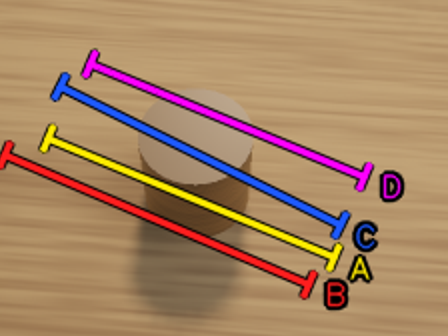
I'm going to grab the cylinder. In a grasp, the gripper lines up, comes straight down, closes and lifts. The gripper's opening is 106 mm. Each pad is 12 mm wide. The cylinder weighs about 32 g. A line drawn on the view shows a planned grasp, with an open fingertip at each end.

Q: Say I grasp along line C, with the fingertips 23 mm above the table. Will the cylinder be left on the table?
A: No.
